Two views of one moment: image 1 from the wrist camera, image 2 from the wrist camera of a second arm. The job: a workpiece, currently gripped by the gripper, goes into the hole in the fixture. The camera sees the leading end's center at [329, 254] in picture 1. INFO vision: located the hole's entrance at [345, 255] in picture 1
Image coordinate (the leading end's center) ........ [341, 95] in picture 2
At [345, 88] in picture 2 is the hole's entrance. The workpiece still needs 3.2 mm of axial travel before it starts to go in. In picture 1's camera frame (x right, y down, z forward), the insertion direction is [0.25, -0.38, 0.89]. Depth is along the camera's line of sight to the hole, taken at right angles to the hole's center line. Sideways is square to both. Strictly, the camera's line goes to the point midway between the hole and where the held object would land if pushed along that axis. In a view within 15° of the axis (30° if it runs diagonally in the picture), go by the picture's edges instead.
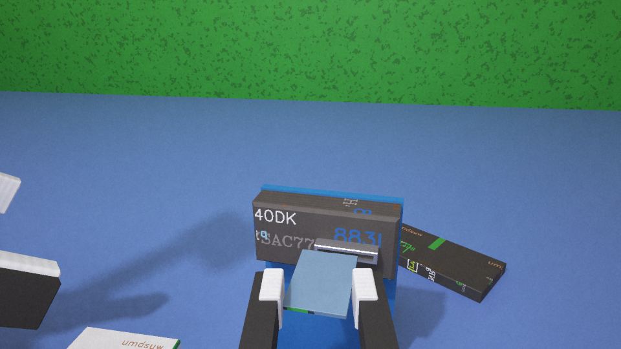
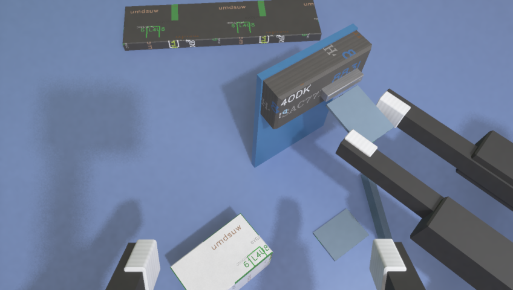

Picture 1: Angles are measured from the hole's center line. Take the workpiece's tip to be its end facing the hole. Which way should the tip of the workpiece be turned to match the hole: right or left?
Right
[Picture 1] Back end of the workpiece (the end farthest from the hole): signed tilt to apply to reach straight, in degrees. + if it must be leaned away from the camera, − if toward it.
-7°
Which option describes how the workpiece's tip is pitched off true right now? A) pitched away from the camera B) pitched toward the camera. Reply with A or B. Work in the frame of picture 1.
B
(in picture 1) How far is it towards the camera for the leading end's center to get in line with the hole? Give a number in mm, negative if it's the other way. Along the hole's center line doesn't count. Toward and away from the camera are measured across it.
0.0
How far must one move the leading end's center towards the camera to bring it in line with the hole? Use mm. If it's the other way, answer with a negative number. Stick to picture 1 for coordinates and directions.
0.0
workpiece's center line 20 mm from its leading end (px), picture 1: [320, 288]
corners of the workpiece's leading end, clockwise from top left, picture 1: [302, 248], [357, 255], [357, 259], [302, 252]
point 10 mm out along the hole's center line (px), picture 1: [340, 268]
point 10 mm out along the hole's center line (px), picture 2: [356, 100]
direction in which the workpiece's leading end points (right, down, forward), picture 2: [-0.58, -0.77, 0.26]
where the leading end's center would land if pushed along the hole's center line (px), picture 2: [338, 91]
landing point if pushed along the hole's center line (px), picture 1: [331, 250]
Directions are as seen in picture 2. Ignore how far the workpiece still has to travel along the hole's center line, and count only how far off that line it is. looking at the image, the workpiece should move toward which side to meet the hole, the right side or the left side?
the right side
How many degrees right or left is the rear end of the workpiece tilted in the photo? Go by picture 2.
3° left.
